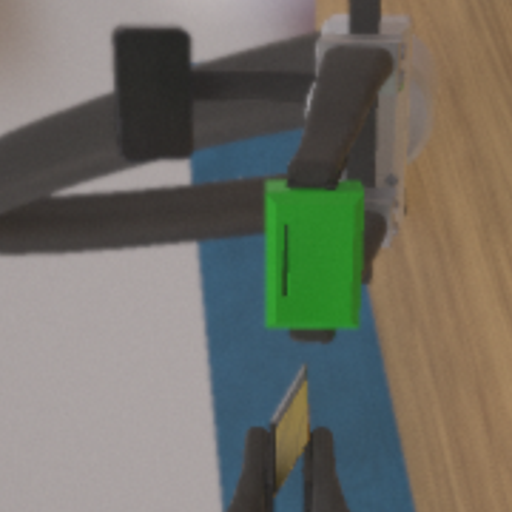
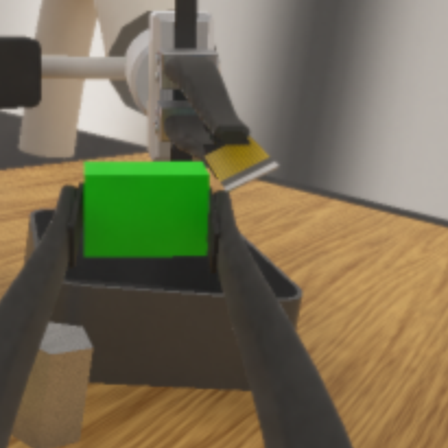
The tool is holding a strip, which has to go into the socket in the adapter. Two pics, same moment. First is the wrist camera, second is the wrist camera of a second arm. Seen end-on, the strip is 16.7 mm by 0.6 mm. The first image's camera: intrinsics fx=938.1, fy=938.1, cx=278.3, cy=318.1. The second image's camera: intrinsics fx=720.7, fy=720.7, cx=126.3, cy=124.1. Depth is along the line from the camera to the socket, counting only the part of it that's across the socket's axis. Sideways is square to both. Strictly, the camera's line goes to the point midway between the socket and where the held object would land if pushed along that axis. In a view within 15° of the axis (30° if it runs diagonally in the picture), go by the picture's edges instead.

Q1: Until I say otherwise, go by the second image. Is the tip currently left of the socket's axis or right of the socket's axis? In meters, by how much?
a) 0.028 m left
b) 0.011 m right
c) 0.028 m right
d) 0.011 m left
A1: c
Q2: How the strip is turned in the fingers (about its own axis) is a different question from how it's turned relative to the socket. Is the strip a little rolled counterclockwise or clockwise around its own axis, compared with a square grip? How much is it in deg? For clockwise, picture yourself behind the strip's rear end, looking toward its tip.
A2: Clockwise, 28°
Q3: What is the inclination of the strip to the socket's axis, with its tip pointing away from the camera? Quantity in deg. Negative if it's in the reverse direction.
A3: 1
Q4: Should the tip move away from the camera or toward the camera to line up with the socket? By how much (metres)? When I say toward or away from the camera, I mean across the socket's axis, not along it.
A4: Toward, 0.017 m
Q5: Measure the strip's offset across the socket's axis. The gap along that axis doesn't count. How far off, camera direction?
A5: 17 mm too far from the camera.
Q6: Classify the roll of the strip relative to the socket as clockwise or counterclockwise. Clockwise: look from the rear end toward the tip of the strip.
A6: Clockwise
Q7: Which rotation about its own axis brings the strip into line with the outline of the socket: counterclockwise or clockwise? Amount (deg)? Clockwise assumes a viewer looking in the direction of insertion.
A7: Counterclockwise, 28°
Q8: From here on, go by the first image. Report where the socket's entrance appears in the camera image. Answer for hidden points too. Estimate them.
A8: (285, 261)
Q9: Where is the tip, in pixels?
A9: (289, 391)
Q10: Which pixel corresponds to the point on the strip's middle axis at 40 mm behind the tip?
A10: (288, 472)
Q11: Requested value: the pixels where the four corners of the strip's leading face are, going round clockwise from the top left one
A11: (304, 362), (306, 364), (274, 419), (272, 418)
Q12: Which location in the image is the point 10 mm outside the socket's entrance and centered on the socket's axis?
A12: (285, 273)
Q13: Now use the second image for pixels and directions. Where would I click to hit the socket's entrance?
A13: (139, 176)
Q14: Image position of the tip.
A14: (252, 179)
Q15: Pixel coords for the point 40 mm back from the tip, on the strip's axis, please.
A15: (226, 146)
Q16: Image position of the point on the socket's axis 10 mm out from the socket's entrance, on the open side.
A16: (137, 166)
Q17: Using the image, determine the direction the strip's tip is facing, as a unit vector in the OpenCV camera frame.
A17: [0.05, 0.21, -0.98]
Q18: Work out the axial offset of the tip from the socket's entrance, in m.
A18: 0.000 m
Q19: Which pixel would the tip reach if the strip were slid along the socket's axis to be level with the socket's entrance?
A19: (252, 179)
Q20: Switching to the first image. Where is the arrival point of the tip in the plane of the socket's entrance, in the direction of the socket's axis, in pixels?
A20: (289, 391)
